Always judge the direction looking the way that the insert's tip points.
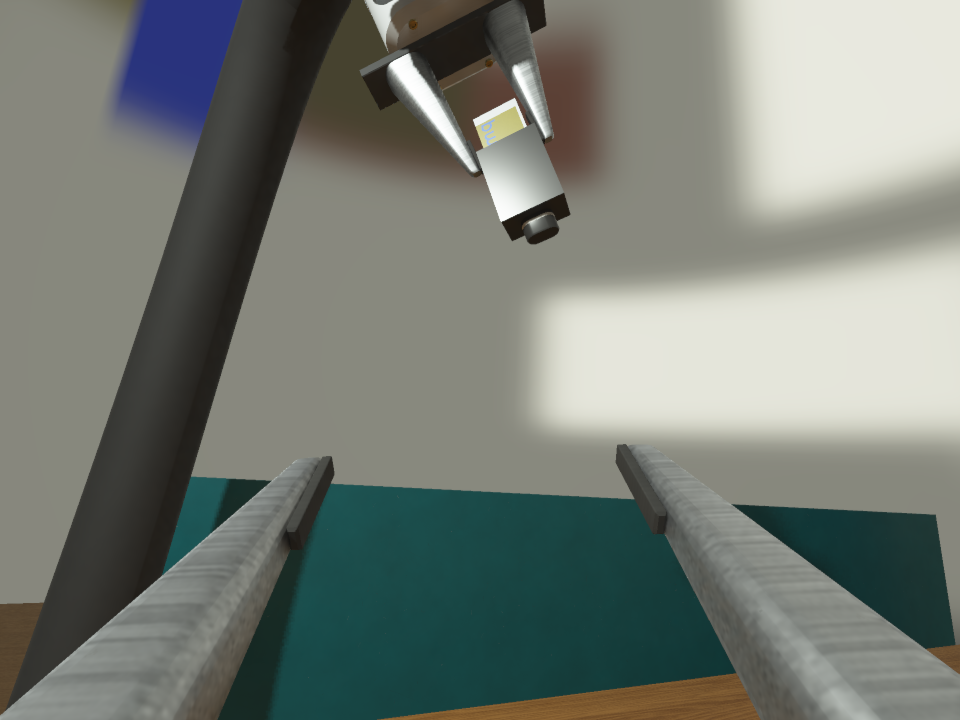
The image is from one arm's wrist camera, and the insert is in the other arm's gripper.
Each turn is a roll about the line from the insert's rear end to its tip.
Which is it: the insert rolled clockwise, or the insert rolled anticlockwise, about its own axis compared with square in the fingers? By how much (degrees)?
clockwise, 6 degrees
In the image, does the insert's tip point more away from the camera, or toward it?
toward
